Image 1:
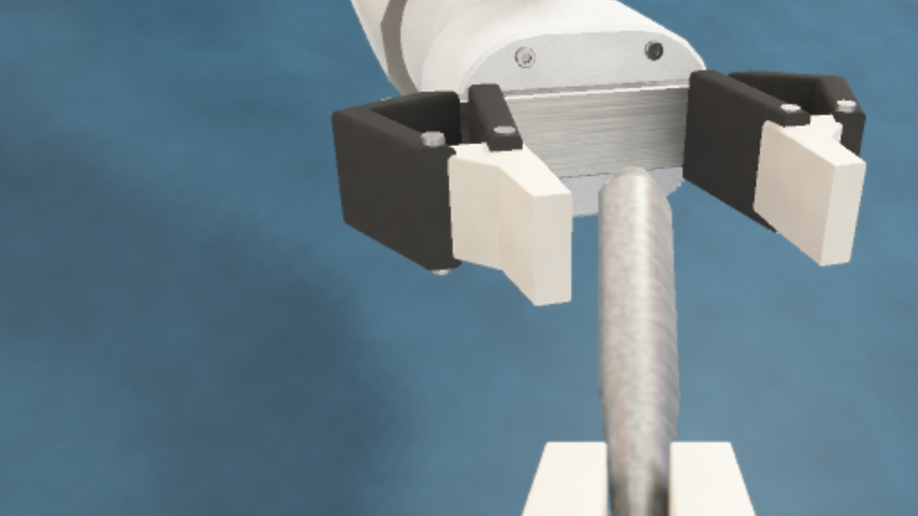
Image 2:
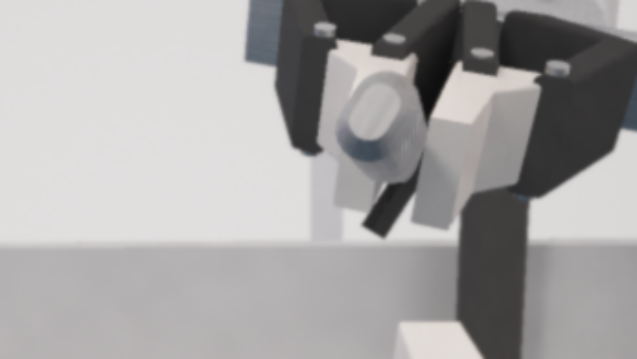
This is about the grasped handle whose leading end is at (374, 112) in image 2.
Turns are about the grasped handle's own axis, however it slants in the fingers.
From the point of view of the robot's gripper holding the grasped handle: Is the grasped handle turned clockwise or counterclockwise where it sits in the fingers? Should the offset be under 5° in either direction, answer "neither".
counterclockwise
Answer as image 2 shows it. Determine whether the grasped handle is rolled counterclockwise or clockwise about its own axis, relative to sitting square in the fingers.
clockwise
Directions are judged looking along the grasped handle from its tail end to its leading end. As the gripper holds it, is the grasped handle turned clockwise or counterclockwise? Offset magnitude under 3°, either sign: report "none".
counterclockwise
